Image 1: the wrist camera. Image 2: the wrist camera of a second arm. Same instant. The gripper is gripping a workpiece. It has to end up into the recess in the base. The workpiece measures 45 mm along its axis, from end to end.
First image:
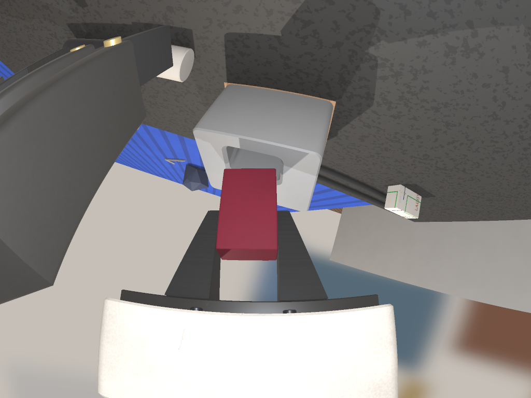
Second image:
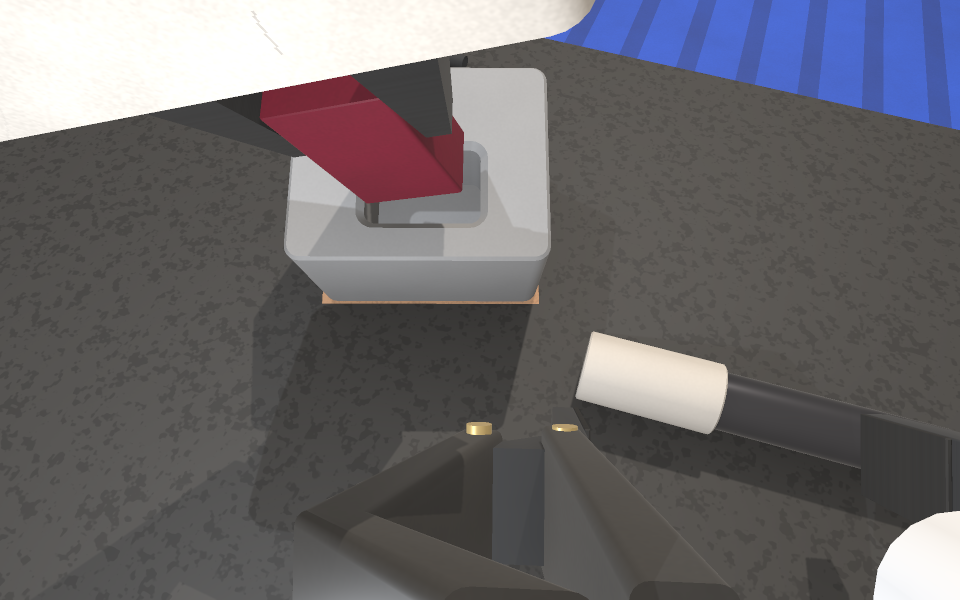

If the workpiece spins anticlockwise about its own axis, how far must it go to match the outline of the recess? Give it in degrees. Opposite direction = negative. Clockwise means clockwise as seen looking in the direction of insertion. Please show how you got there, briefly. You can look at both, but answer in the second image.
Across its tip, its midline runs from (367, 174) to (463, 161)
Matched to the recess, that would run from (367, 174) to (463, 160)
So it's rolled about 1° clockwise
Final answer: 1

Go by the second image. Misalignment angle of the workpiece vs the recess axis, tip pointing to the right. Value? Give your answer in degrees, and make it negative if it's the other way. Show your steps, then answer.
Tip at (414, 167)
30 mm back along its center line: (358, 108)
If it were straight, that would be at (399, 105)
The difference has a component of 40.8 px to the left
At about 4.58 px/mm, that's 40.8 / 4.58 = 8.9 mm
Its rear end leans asin(8.9 / 30) = 17° that way, so its tip points to the right
Final answer: 17

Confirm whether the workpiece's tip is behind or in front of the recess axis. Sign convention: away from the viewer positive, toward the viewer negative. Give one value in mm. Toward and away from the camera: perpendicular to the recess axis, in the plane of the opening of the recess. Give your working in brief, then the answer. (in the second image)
The second image: tip at (414, 167), recess at (422, 183)
The first image: tip at (250, 177), recess at (252, 166)
Let g be the gap along the axis, d the offset away from the second image's camera, and s the offset to the right in the second image
s ≈ -1.2 mm
In the second image it looks 4.4 mm out along the axis: 0.43 g + 0.9 d + 0.01 s = 4.4
In the first image it looks 6.4 mm out along the axis: 0.81 g + 0.5 d + 0.31 s = 6.4
Solving: g = 7.6 mm, d = 1.3 mm
Final answer: 1.3

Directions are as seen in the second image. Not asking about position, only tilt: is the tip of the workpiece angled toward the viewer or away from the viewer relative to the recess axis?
Toward

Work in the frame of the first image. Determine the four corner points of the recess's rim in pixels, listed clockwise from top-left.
(224, 147), (280, 160), (278, 184), (229, 171)

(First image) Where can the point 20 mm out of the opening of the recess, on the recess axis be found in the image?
(239, 194)

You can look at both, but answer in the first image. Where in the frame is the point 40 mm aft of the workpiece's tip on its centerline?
(248, 245)

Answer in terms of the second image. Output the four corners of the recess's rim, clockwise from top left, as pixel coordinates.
(365, 147), (480, 147), (480, 221), (362, 220)

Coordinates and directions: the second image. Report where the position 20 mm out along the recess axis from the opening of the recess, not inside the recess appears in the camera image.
(414, 148)

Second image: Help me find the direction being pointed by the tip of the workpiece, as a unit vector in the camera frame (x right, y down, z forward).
[0.31, 0.23, 0.92]

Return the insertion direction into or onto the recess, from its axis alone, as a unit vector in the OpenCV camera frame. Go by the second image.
[0.00, 0.24, 0.97]

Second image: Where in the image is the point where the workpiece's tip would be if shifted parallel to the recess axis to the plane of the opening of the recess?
(417, 179)

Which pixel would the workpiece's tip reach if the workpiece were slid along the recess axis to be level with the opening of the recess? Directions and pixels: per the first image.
(255, 168)
